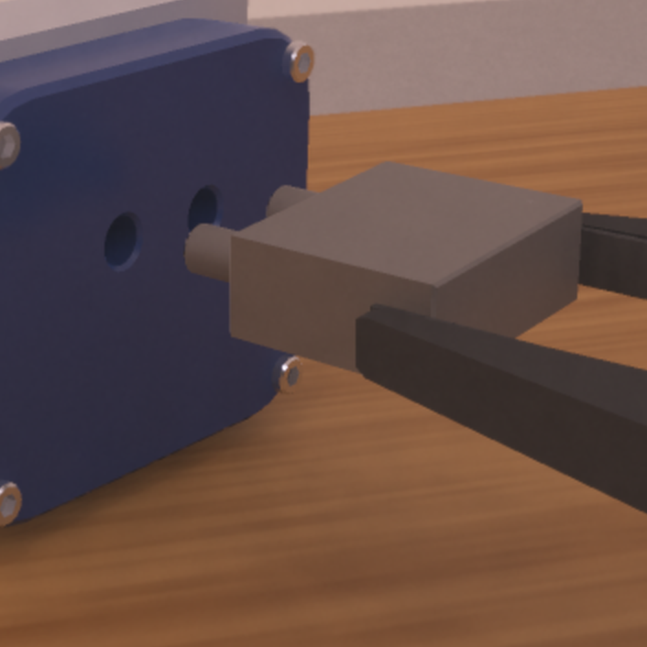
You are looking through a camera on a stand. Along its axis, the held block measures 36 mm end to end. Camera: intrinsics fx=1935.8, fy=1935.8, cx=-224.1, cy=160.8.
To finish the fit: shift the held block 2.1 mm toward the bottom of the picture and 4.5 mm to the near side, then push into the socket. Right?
No. That move goes the wrong way. Twist the held block 3.6° clockwise, as seen from its tail end. Move the held block 2.1 mm toward the bottom of the picture and 4.5 mm to the far side. Then guide it straight in.
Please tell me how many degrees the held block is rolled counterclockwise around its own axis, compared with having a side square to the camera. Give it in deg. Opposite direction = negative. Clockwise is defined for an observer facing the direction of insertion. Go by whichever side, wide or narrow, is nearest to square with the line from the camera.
24.2
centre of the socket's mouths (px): [165, 227]
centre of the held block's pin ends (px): [237, 227]
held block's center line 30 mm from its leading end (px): [458, 280]
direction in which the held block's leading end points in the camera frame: [-0.67, -0.18, 0.72]
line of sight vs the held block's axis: 57.5°
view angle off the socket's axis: 54.4°
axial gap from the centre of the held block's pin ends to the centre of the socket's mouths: 13.9 mm
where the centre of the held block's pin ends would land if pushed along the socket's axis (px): [149, 206]
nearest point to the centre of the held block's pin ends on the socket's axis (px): [253, 248]
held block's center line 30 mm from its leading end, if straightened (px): [456, 279]
